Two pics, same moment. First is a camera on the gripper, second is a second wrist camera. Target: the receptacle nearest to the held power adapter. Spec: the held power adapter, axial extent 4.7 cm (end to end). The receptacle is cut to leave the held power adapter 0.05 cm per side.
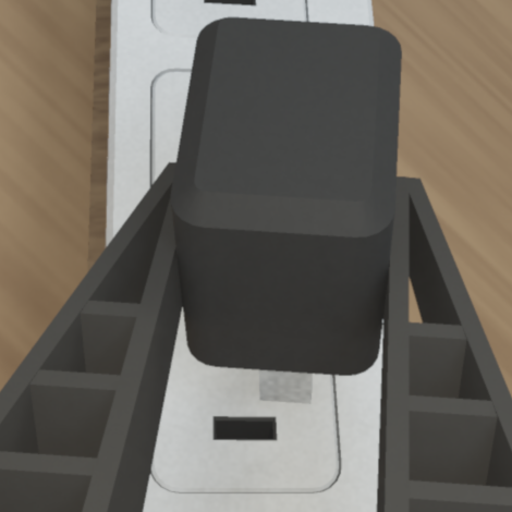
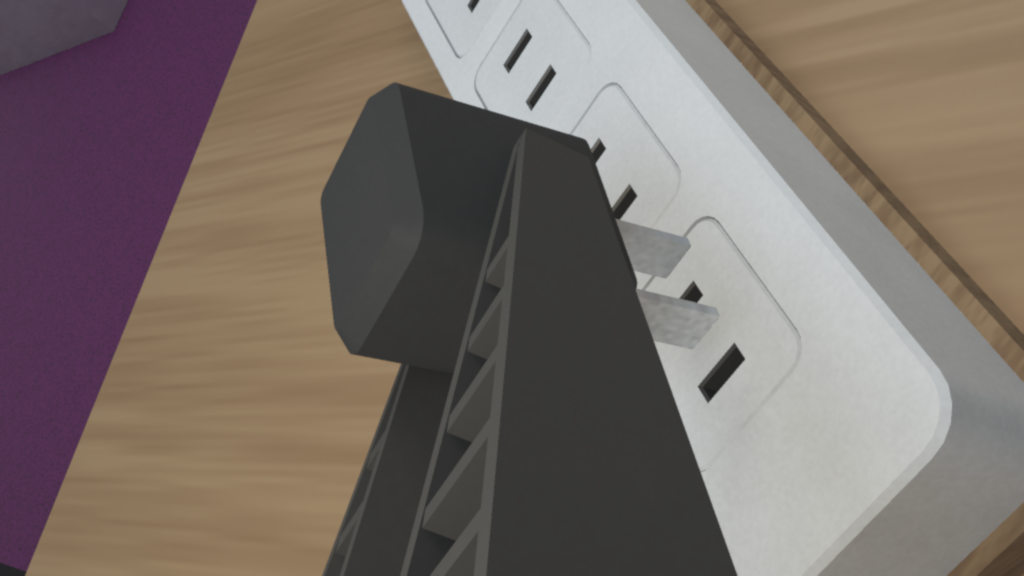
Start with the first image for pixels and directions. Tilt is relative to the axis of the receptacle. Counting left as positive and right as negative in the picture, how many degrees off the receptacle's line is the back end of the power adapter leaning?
8.3°

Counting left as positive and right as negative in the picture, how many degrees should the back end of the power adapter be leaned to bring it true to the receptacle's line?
-8.3°

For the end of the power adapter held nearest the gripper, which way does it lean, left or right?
left

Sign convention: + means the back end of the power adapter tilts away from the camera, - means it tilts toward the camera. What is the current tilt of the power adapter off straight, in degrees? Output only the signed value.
+2.5

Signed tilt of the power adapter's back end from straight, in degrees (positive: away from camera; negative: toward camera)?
+2.5°

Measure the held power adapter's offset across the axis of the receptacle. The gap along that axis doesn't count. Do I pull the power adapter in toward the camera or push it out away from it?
Pull it in toward the camera, 3 mm.

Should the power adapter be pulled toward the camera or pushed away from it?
pulled

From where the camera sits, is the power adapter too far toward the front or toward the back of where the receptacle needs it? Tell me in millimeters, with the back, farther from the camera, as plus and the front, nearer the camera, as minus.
+3 mm

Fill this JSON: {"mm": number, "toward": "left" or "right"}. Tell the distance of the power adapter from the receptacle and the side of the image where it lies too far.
{"mm": 5, "toward": "right"}

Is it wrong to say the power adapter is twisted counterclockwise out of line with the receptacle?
Yes

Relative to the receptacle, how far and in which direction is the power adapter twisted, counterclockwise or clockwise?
It's twisted 7.7° clockwise.

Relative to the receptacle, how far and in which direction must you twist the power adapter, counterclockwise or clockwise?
Twist it 7.7° counterclockwise.
